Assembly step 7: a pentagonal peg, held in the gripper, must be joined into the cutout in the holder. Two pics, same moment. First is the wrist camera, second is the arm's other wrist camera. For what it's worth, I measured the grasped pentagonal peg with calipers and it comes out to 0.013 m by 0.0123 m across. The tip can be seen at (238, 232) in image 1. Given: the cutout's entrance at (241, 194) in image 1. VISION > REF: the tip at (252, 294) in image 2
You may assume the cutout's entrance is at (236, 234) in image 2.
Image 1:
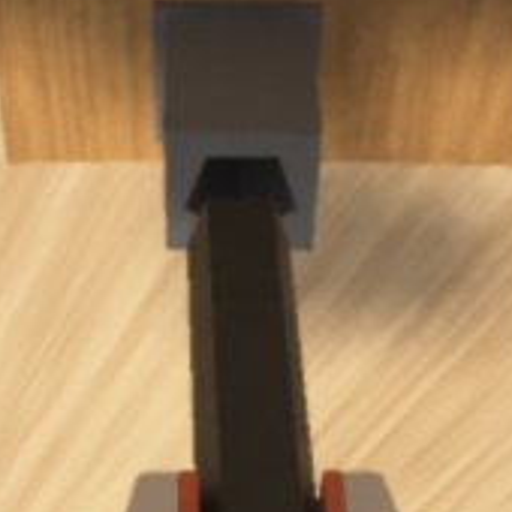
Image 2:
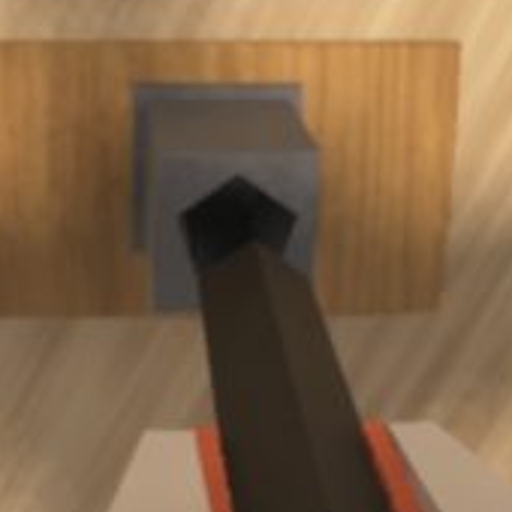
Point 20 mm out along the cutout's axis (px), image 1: (245, 301)
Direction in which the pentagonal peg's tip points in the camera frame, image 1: [-0.03, -0.80, 0.60]
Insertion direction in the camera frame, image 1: [0.00, -0.79, 0.61]
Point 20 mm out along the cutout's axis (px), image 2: (255, 296)
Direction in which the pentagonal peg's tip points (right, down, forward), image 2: [0.03, -0.18, 0.98]
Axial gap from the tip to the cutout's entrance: 11.2 mm
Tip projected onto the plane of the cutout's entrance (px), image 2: (241, 259)
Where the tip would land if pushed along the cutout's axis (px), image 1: (236, 175)

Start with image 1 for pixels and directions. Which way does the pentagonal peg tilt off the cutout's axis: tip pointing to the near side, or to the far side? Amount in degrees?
Near side, 0.6°

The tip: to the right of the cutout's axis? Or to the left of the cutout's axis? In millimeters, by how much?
Left, 0.6 mm

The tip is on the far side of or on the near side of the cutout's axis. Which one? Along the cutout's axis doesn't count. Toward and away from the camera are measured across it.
Near side

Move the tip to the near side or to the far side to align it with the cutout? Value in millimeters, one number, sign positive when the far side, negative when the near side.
3.4

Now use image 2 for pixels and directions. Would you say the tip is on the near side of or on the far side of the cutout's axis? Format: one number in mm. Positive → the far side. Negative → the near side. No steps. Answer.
3.4
